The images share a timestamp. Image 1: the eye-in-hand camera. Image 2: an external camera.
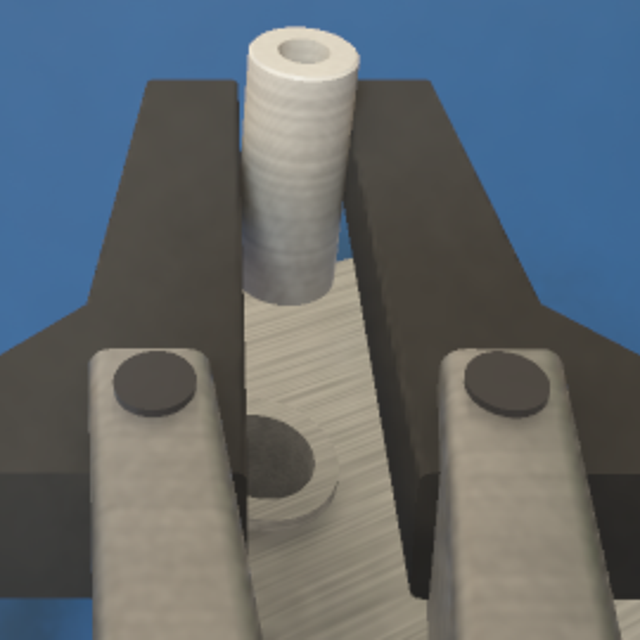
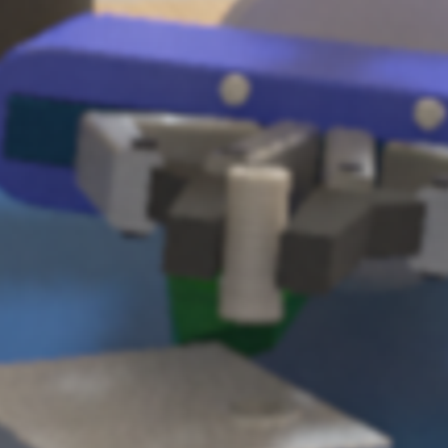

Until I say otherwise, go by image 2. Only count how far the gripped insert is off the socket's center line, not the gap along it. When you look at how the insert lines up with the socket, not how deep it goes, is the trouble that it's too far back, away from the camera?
No
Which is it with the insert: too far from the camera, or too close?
Too close to the camera, 5 mm.
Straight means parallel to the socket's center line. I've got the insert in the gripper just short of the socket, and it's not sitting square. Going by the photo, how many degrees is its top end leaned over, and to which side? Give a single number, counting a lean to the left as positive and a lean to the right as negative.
-4.0°
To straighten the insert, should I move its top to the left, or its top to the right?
Top to the left
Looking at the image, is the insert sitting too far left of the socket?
Yes
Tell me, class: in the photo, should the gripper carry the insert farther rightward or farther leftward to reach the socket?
It should carry it farther rightward.
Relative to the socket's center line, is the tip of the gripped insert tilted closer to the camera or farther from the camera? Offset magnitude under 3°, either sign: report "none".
none
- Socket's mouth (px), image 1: (260, 455)
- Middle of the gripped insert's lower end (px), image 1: (283, 271)
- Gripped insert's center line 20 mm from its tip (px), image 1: (302, 71)
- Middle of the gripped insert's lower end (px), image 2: (250, 315)
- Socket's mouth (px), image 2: (256, 407)
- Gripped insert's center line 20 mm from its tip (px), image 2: (258, 183)
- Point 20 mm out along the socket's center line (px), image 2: (255, 279)
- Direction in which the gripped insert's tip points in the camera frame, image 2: [-0.04, 0.97, 0.22]
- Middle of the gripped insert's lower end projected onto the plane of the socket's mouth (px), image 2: (251, 415)
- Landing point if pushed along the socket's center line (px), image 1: (259, 411)
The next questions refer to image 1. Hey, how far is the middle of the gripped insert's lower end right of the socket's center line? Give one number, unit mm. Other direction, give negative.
-1
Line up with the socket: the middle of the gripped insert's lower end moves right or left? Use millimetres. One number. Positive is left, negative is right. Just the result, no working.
-1
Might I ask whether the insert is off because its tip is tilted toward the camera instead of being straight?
No
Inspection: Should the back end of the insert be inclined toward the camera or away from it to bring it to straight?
The back end should be inclined 2.5° away from the camera.
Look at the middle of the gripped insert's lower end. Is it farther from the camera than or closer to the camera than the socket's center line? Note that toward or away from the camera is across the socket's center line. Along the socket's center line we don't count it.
Farther
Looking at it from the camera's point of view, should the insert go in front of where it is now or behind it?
front
